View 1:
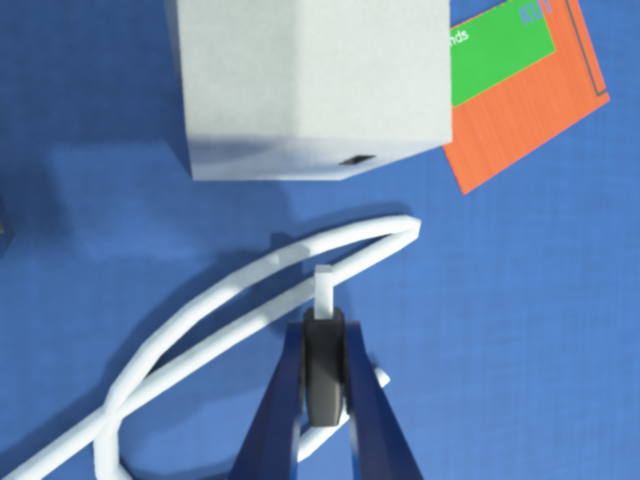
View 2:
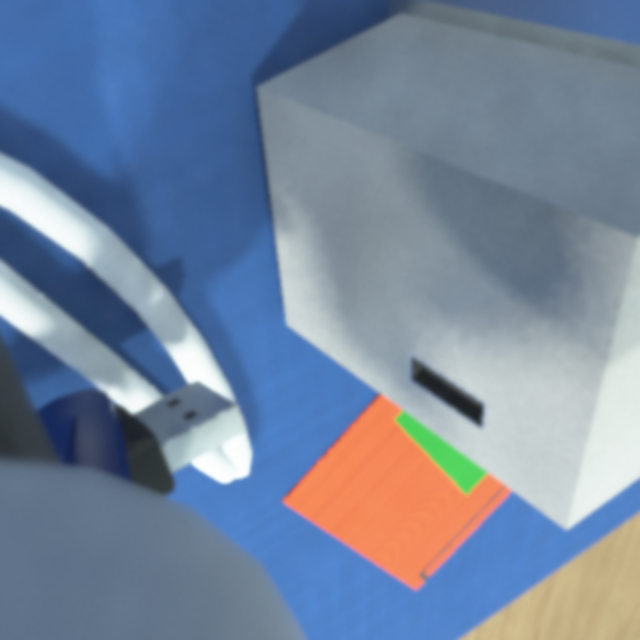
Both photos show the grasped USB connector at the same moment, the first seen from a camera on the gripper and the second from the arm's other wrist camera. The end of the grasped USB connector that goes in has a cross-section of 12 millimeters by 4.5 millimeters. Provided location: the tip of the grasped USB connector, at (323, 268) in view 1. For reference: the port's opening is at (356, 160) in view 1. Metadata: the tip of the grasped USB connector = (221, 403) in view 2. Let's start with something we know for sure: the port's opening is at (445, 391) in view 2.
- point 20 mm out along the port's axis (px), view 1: (359, 251)
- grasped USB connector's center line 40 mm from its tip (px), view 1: (324, 414)
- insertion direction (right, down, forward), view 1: [-0.04, -1.00, -0.07]
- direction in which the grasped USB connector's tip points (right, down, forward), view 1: [-0.01, -1.00, -0.10]
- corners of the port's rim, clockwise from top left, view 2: (411, 355), (485, 404), (482, 429), (410, 379)
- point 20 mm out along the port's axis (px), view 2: (327, 467)
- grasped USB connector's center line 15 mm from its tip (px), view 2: (128, 454)
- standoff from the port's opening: 25 mm
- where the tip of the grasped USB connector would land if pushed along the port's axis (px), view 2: (363, 318)
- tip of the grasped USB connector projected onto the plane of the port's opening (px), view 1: (318, 170)
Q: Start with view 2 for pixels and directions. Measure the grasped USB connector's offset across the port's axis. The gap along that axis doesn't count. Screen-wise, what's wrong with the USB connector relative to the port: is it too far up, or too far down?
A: It's too far up on the screen.
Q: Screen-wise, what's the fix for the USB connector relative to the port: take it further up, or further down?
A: Take it further down on the screen.
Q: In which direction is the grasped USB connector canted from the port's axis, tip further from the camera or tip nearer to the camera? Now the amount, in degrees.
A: nearer, 0.3°
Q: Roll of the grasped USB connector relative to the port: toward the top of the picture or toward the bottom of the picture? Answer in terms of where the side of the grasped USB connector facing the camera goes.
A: up
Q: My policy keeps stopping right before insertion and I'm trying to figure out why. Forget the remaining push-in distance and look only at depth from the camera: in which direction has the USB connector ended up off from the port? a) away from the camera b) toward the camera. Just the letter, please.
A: a
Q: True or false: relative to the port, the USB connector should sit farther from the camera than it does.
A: False
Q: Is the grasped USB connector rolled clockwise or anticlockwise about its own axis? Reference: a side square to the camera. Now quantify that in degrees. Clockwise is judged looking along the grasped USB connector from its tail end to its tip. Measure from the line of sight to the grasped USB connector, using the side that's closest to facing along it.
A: clockwise, 29.6°
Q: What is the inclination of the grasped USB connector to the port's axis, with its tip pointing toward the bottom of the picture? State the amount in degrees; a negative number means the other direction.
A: 2.7
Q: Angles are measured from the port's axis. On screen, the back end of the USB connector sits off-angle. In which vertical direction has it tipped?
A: Up
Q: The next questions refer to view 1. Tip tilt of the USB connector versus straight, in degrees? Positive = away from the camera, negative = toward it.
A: -1.7°
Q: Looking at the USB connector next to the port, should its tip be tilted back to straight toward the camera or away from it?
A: Its tip should be tilted back away from the camera.
